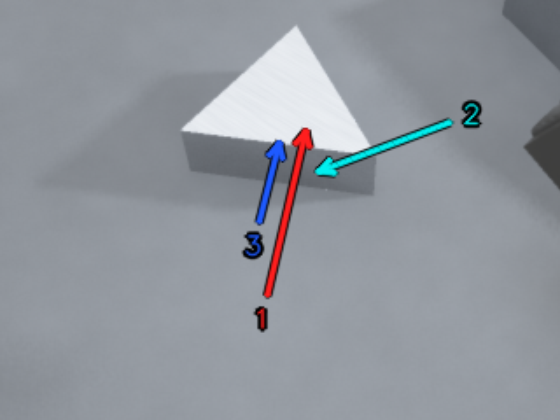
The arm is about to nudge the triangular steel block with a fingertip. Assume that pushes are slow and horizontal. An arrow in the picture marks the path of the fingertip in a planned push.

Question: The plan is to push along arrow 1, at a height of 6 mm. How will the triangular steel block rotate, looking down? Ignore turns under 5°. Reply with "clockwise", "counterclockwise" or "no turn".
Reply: counterclockwise
